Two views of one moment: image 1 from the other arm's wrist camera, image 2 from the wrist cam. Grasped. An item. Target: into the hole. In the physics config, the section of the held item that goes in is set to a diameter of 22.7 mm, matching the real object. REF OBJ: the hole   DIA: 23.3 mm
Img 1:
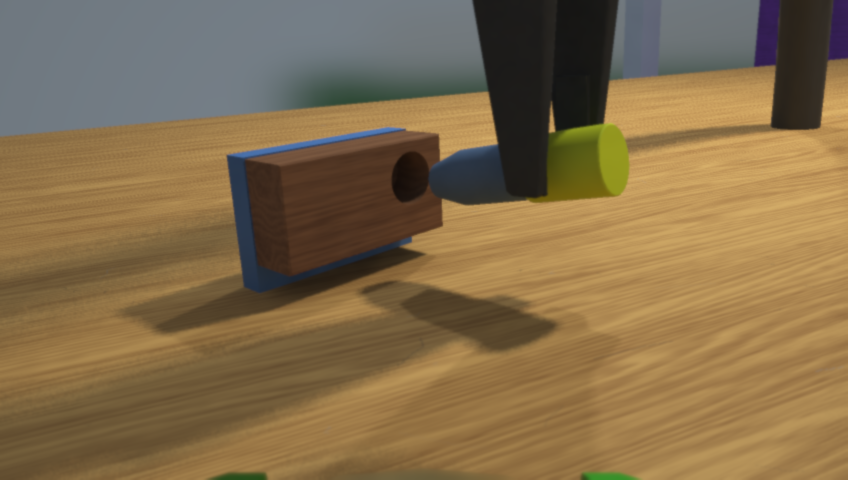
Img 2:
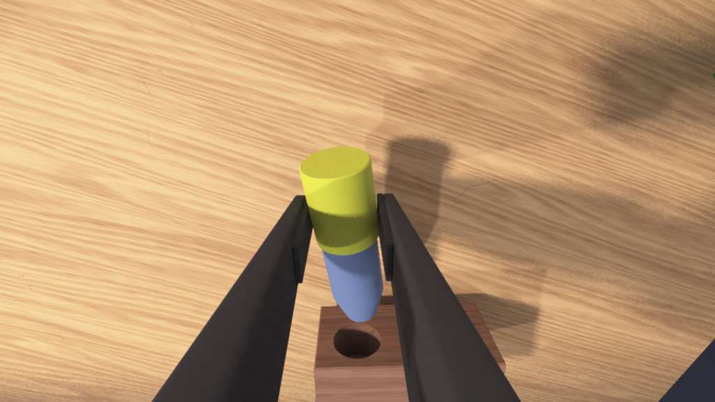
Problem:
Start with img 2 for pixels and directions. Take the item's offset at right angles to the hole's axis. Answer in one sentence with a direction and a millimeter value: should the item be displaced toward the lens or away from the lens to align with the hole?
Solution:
It should be displaced 1 mm away from the lens.
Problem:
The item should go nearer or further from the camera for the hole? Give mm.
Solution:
Further, 1 mm.
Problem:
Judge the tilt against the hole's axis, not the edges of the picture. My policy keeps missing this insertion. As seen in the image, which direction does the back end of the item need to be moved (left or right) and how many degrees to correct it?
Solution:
Right, 7 degrees
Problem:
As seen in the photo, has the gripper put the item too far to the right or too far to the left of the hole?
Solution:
It has put it too far to the right.
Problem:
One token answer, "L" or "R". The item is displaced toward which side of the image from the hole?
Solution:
R
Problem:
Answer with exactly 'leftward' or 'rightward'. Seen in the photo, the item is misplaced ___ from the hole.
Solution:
rightward
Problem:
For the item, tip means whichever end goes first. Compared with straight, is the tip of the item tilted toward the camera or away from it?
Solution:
The tip is tilted 11° away from the camera.
